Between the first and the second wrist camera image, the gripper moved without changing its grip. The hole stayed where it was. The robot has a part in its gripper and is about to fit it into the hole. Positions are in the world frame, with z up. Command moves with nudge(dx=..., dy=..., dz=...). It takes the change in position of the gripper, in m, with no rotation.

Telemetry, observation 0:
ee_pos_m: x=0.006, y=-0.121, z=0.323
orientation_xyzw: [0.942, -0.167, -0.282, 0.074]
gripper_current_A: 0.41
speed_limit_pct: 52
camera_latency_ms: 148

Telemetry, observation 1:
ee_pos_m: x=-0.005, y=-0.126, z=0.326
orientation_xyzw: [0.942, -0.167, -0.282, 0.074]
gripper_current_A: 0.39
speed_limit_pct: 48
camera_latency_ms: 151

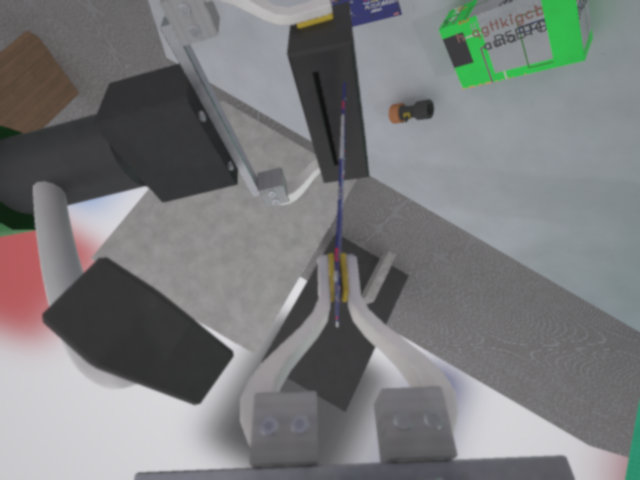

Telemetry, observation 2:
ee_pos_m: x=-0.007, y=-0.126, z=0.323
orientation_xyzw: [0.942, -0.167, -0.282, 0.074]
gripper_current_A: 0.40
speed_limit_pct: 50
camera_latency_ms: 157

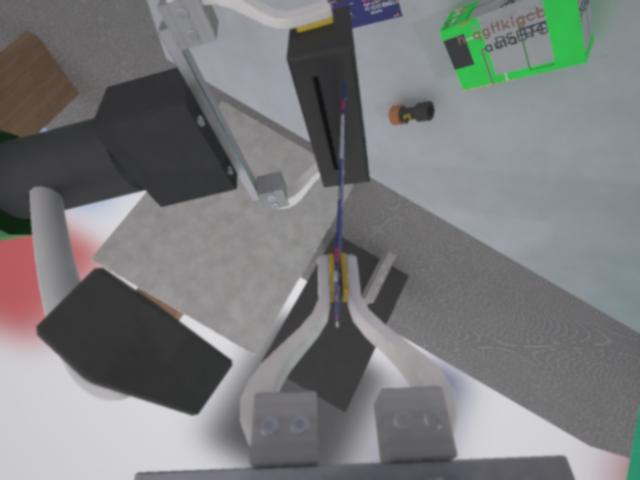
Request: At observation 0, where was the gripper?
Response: x=0.006, y=-0.121, z=0.323

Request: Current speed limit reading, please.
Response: 50%
